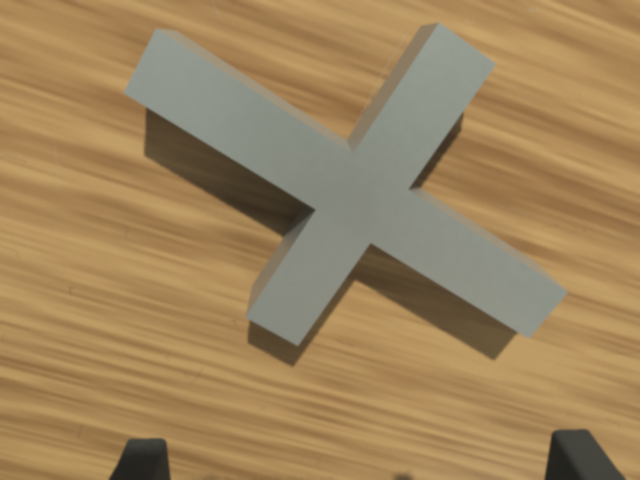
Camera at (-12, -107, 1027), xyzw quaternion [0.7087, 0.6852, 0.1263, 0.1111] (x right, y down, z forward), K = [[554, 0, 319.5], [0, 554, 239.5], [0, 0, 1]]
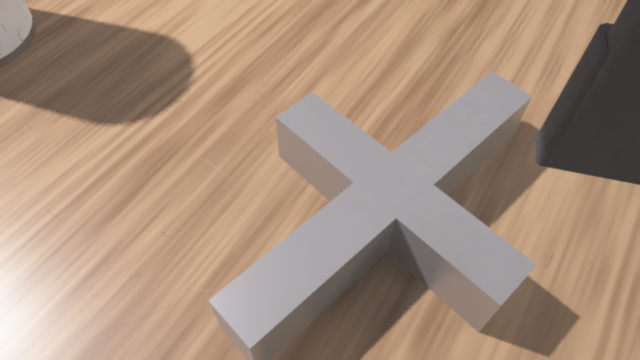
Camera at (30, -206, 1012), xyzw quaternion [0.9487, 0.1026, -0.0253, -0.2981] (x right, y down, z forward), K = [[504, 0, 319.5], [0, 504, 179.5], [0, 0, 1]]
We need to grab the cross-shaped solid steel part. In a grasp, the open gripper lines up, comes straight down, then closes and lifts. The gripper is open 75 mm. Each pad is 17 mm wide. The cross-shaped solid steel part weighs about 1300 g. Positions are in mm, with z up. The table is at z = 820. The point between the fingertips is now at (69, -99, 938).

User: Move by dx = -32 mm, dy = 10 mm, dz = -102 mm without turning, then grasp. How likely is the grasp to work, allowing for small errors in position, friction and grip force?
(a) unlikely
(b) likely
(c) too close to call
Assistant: b

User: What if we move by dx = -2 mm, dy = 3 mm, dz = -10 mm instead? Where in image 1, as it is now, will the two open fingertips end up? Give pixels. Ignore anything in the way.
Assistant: (193, 436) and (539, 428)

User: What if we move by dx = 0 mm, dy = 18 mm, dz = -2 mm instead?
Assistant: (263, 466) and (628, 458)

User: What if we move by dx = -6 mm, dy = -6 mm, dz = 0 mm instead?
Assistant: (136, 452) and (518, 444)

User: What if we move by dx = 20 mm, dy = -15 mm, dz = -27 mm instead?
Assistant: (144, 463) and (435, 457)
